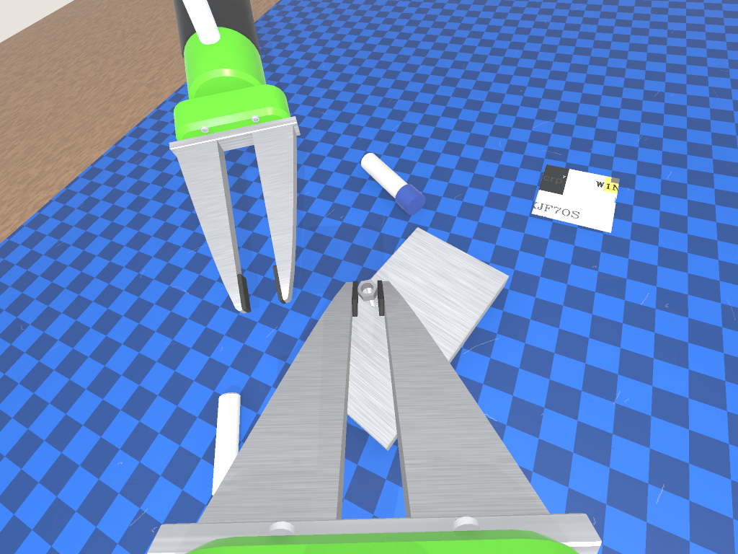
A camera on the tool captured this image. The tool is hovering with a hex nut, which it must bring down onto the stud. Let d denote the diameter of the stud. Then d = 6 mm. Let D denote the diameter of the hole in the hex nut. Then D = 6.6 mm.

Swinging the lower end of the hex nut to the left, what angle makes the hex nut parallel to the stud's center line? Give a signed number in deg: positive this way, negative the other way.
2

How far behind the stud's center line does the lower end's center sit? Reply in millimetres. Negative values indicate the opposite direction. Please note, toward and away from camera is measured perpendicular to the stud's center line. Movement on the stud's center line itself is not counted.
-7.0

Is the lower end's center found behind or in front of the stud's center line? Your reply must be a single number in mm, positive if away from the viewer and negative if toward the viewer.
-7.0

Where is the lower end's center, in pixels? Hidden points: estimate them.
(368, 293)

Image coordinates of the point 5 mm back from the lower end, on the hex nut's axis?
(367, 288)

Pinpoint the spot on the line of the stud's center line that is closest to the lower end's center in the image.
(369, 281)

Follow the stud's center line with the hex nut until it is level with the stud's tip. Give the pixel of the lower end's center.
(369, 295)

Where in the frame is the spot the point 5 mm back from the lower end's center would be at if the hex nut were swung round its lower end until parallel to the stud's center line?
(367, 288)
